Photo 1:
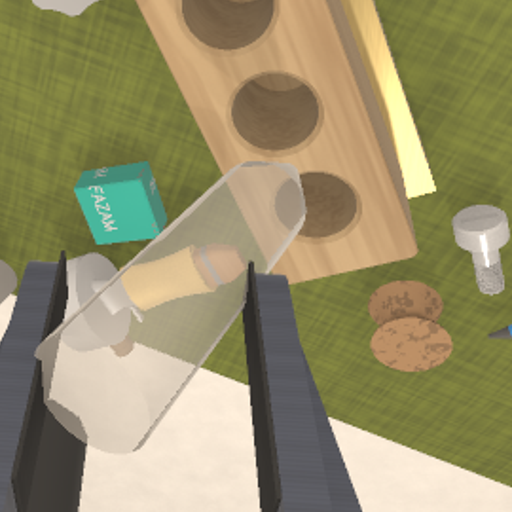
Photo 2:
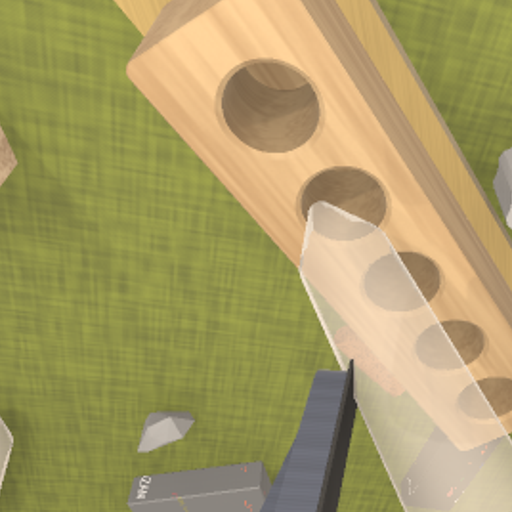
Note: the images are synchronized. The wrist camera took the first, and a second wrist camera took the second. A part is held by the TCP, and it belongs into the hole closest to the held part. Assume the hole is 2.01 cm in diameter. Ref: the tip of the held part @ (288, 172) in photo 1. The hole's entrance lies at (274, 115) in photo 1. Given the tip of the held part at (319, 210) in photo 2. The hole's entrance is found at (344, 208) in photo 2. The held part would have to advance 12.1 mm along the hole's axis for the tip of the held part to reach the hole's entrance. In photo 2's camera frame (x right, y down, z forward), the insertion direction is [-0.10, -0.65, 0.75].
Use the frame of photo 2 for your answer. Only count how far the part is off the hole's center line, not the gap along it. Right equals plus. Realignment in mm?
5 mm
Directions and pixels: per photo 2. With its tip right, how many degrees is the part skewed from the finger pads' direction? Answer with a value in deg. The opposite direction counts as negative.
-28
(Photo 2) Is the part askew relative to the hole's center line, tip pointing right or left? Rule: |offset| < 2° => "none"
left
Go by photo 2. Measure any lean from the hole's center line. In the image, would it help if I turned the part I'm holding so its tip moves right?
Yes
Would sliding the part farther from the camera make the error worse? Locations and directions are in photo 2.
No
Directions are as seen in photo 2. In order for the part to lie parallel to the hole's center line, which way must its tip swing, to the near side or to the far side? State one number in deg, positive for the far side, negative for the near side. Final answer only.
+4
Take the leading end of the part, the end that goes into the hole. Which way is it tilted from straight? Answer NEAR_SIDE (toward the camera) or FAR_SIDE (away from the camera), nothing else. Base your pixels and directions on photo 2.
NEAR_SIDE
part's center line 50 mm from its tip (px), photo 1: (187, 285)
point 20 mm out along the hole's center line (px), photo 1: (268, 159)
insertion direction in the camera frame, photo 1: [0.23, -0.55, 0.80]
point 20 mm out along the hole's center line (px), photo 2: (345, 260)
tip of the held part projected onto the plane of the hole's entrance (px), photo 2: (320, 181)
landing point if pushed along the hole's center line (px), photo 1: (290, 146)
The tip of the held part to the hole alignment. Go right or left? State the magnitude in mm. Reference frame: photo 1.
left, 4 mm
